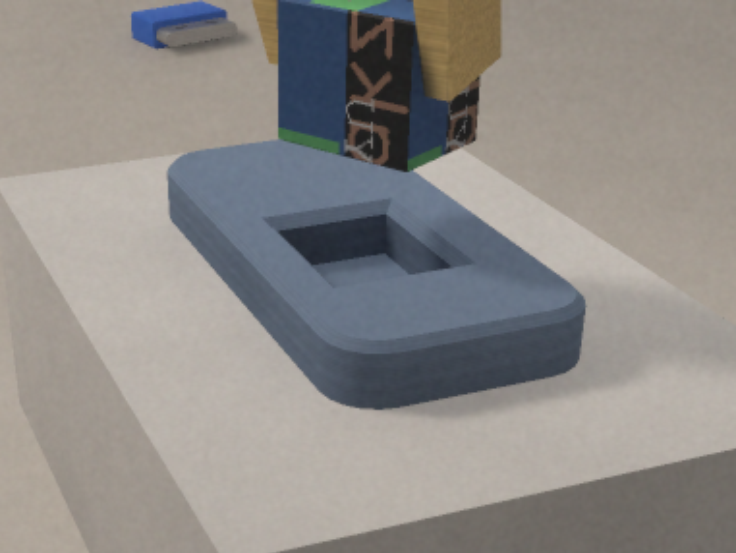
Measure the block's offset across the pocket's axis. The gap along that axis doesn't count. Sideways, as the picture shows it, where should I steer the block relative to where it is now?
Further left
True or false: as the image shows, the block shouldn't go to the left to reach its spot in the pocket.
False
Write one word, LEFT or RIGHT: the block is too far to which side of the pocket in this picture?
RIGHT
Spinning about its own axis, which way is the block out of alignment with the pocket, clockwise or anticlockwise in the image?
It's out anticlockwise.
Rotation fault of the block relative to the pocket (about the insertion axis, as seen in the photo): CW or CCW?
CCW
